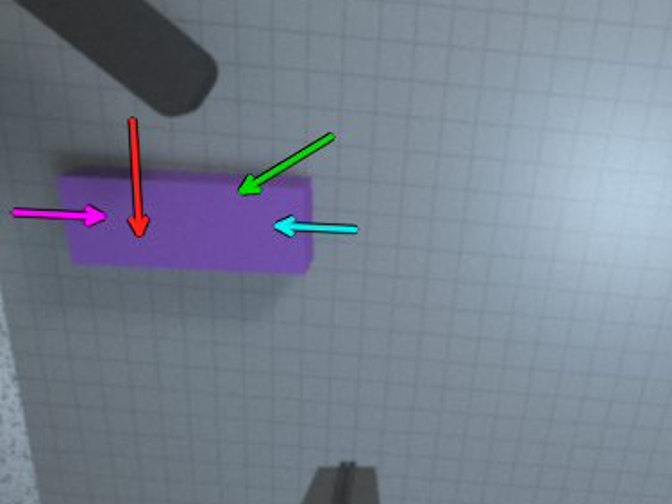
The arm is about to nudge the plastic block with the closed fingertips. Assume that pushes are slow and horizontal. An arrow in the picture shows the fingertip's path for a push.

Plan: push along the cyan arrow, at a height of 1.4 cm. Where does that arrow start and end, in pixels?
From (355, 229) to (277, 225)

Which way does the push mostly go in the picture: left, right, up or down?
left

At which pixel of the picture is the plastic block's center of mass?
(193, 219)

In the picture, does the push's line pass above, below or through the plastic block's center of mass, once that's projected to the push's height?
Through it

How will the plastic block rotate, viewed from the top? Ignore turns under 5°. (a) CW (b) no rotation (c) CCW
b
